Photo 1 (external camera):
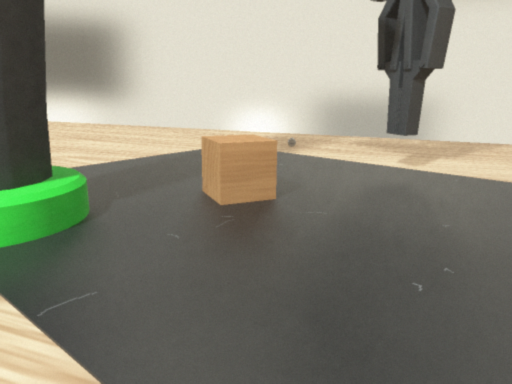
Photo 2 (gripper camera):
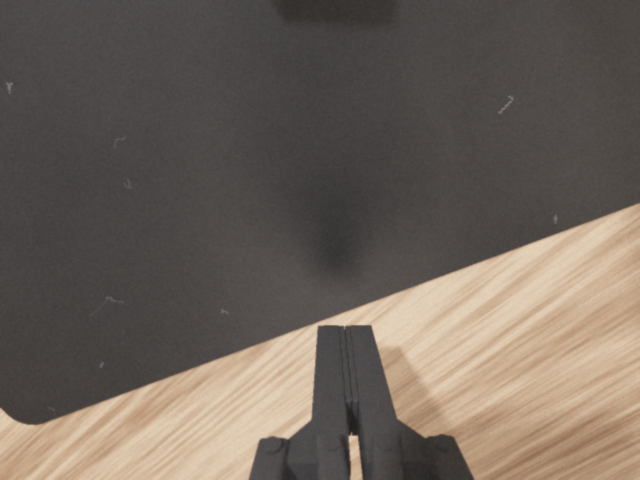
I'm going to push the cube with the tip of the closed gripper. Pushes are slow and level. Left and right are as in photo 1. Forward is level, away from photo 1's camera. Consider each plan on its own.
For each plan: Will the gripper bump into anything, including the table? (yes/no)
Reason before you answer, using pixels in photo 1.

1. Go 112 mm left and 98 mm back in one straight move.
Path of the gripper's tip: [401, 134] to [273, 150]
Height above the table: 30 mm to 30 mm
After 140 mm, a finger hits the cube at [265, 137].
Answer: yes

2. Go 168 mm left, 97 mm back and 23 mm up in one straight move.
Path of the gripper's tip: [401, 134] to [177, 110]
Height above the table: 30 mm to 52 mm
Nothing is in the way.
Answer: no

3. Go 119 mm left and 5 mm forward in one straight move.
Path of the gripper's tip: [401, 134] to [258, 131]
Height above the table: 30 mm to 30 mm
Nothing is in the way.
Answer: no
